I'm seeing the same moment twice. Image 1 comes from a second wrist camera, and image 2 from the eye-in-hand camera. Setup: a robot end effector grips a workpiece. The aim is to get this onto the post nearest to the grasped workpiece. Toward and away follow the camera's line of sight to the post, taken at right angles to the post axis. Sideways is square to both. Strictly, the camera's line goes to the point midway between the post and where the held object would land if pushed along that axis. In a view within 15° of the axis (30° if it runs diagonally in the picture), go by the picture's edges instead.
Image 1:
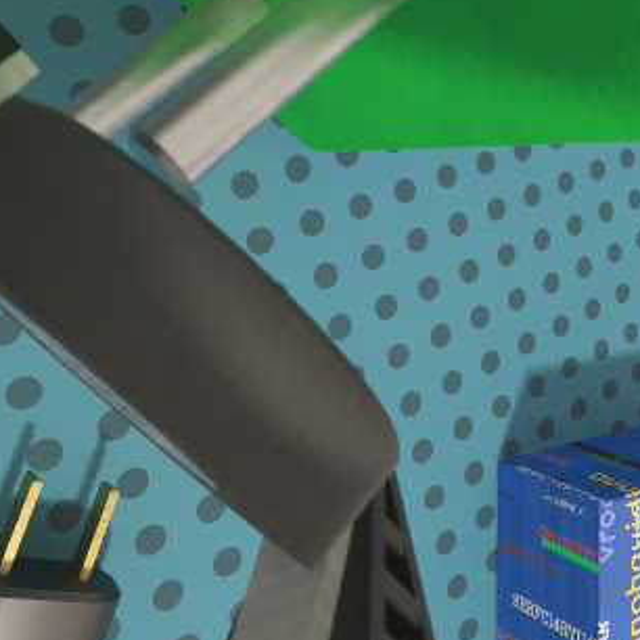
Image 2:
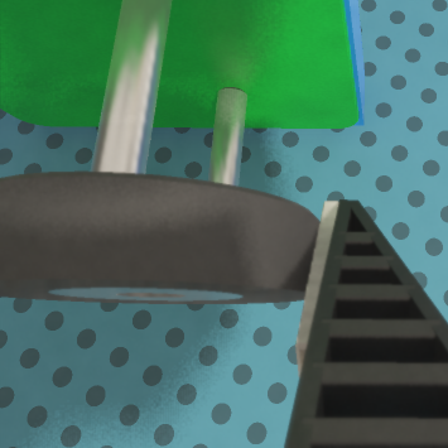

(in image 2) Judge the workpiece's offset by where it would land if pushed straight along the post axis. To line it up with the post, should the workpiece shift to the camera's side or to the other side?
the other side
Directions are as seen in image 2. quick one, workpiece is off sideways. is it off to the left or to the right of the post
to the right
